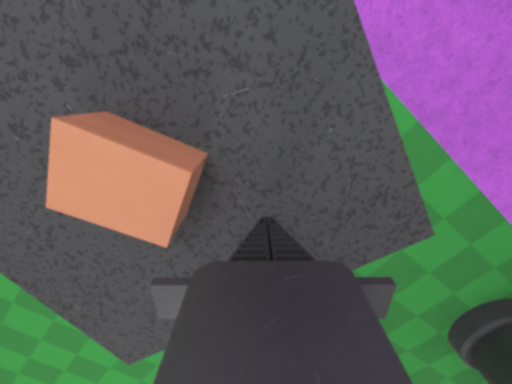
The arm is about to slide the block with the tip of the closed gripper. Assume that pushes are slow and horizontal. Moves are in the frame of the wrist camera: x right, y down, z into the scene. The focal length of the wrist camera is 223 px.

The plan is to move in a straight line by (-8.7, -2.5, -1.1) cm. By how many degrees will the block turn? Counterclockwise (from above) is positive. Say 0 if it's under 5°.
-11

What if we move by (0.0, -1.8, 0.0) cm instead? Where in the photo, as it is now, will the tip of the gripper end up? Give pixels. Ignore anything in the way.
(266, 200)

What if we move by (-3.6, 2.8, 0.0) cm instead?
(220, 260)

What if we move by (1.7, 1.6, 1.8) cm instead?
(284, 238)
